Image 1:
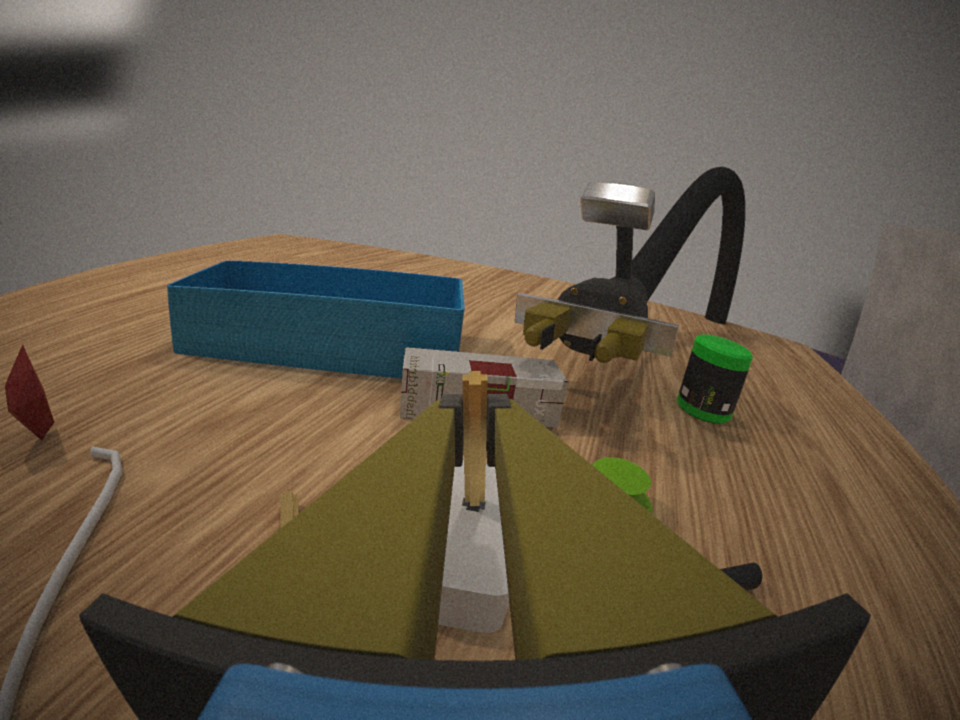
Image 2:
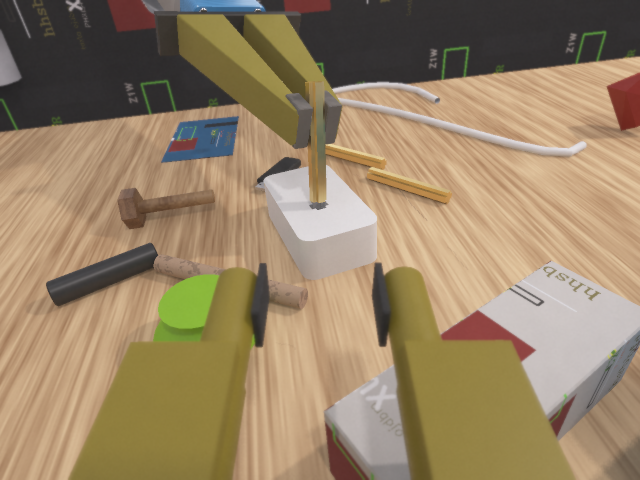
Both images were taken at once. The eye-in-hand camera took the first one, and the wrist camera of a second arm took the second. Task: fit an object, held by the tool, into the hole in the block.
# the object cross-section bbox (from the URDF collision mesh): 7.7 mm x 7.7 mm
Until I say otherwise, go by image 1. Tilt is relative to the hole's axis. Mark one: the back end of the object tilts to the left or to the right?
left
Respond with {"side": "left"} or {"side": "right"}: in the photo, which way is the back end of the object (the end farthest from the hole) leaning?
{"side": "left"}
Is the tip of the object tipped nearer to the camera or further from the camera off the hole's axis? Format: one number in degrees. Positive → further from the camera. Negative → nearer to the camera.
9
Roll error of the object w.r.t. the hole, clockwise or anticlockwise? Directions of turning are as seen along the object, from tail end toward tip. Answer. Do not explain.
anticlockwise
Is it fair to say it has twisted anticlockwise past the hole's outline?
Yes
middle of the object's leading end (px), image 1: (474, 498)
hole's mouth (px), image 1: (473, 503)
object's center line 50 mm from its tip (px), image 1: (474, 392)
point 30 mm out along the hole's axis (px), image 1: (484, 439)
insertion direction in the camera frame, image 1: [-0.13, 0.92, 0.38]
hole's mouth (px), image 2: (318, 204)
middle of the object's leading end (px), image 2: (318, 200)
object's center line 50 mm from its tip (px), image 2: (315, 95)
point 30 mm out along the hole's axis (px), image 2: (314, 148)
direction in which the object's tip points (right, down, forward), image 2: [0.03, 0.91, 0.42]
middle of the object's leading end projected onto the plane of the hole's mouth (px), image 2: (318, 204)
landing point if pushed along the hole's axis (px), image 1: (474, 503)
